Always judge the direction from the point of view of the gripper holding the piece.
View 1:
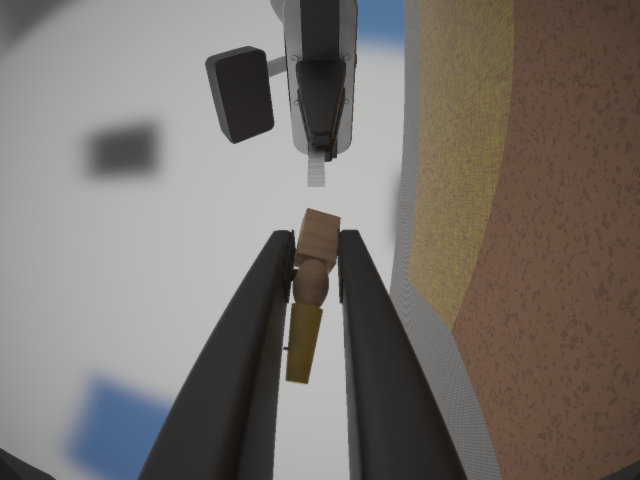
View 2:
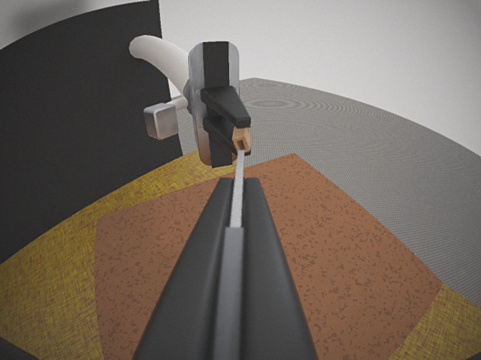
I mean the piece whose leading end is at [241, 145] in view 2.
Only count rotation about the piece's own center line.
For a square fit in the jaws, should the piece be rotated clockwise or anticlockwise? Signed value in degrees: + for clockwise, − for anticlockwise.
-17.7
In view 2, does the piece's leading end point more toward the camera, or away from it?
toward
